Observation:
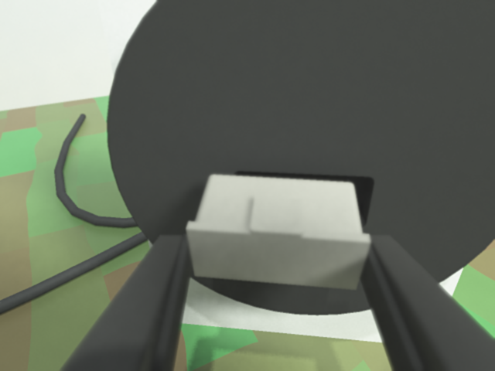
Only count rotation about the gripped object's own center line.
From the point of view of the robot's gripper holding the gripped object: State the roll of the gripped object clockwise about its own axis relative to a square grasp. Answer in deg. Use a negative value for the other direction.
-0.9
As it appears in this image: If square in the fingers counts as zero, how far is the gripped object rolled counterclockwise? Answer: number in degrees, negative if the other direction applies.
0.9
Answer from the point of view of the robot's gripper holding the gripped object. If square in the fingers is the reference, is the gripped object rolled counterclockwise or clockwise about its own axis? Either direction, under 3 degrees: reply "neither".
neither
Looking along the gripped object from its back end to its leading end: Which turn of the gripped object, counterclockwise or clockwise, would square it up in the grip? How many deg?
Clockwise, 0.9 degrees
